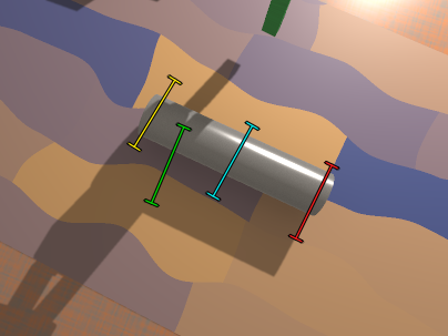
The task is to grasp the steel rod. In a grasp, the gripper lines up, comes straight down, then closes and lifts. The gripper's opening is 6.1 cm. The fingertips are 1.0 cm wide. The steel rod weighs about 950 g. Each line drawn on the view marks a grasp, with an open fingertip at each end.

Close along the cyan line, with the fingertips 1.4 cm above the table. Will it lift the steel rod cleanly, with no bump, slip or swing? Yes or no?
Yes
